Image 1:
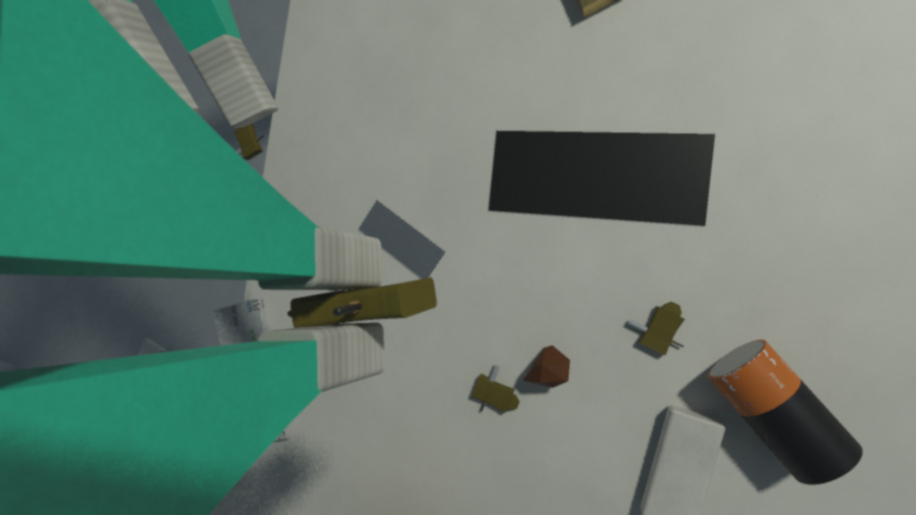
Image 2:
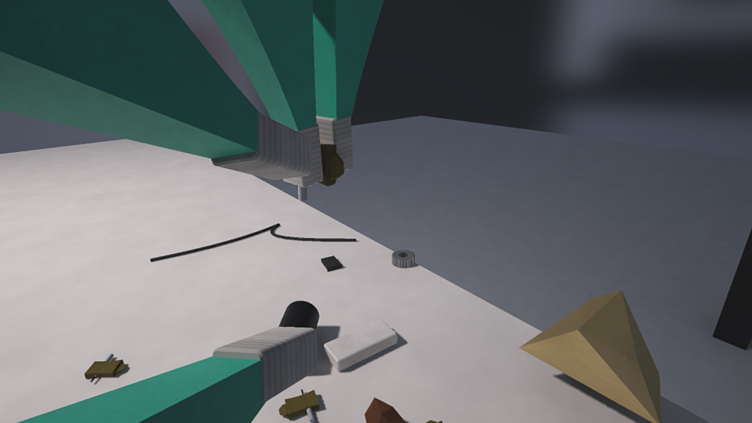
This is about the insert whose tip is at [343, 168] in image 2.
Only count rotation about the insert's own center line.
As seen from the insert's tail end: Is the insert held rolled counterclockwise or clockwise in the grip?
counterclockwise

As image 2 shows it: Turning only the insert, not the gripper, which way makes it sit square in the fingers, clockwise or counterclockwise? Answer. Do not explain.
counterclockwise

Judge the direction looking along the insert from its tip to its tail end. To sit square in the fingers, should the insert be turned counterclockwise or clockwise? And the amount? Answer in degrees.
6° counterclockwise
